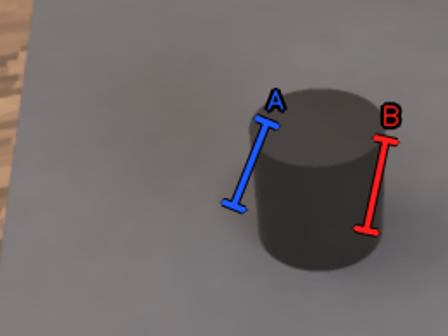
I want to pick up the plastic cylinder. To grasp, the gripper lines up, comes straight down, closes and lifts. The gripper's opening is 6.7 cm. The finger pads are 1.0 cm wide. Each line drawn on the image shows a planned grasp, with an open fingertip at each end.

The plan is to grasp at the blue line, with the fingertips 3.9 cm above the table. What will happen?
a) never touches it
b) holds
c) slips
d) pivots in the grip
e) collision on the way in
c
